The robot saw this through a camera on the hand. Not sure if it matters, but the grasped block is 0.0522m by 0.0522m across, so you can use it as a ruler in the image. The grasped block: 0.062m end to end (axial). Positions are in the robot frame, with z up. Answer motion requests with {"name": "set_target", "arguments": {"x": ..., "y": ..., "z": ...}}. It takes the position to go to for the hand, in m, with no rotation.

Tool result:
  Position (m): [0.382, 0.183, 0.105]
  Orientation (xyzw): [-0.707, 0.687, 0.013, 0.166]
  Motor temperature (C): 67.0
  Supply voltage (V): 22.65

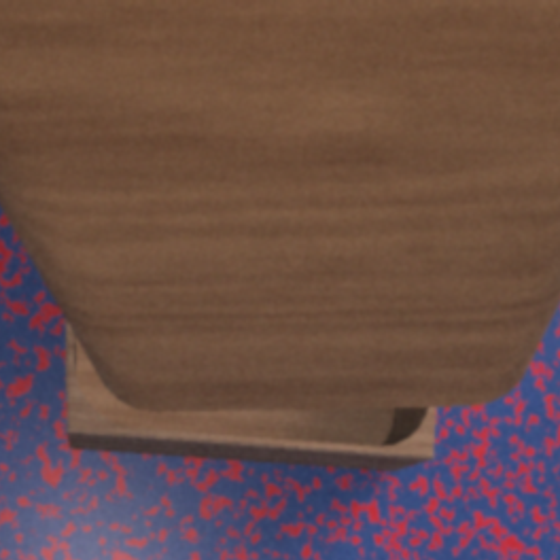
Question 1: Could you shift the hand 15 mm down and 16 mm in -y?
{"name": "set_target", "arguments": {"x": 0.382, "y": 0.167, "z": 0.090}}
